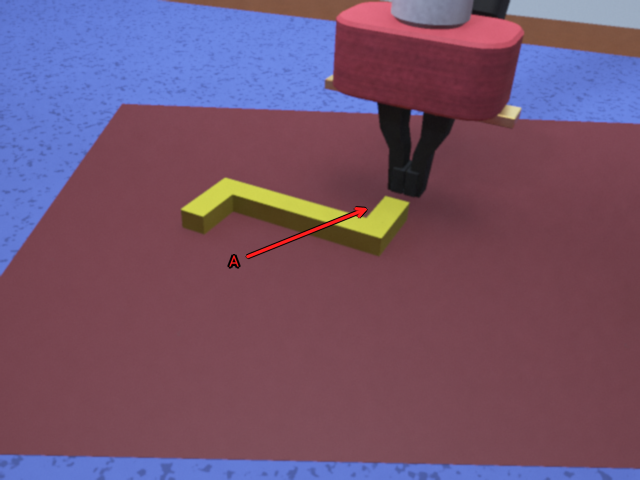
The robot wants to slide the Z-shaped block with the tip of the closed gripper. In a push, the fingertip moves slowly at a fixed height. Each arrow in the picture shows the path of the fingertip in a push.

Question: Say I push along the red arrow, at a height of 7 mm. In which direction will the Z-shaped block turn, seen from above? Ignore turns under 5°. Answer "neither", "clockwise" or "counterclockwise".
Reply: counterclockwise
